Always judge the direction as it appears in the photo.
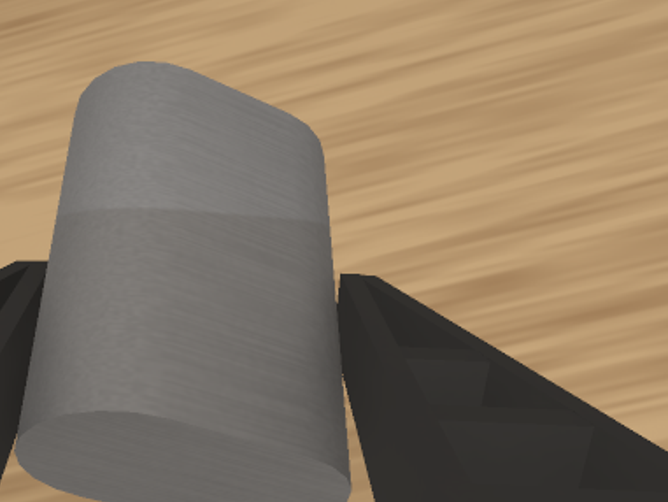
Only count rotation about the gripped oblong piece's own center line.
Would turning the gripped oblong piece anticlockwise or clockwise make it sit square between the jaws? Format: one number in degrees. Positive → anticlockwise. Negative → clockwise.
27
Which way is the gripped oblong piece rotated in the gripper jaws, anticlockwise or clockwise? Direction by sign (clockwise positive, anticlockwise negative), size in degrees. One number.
27
